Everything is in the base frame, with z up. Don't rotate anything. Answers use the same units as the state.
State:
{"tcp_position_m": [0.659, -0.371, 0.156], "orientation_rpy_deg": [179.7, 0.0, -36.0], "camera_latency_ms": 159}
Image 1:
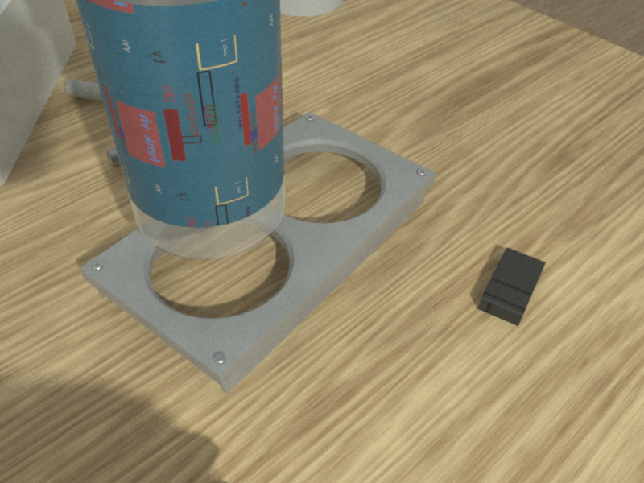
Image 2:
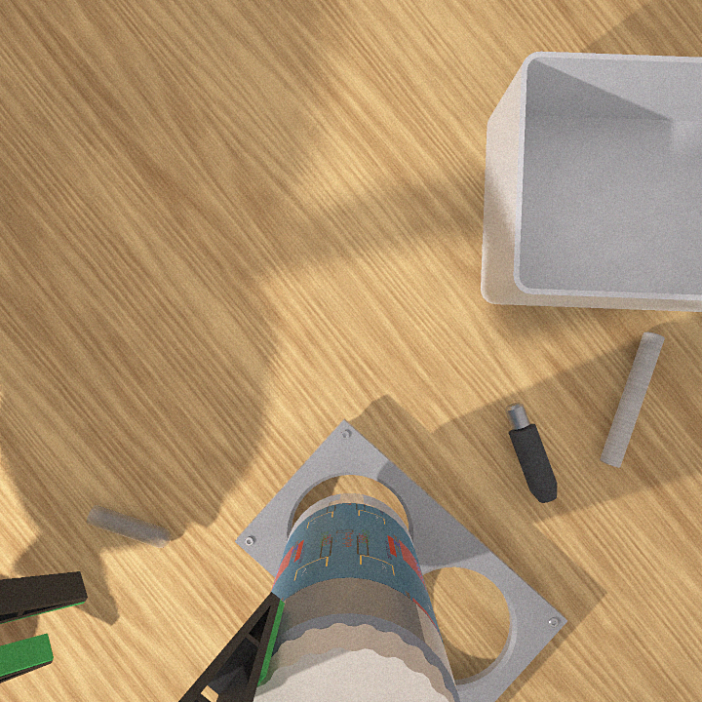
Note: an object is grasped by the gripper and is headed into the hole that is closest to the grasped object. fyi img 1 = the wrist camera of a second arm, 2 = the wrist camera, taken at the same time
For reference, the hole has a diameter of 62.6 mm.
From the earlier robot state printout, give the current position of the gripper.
[0.659, -0.371, 0.156]
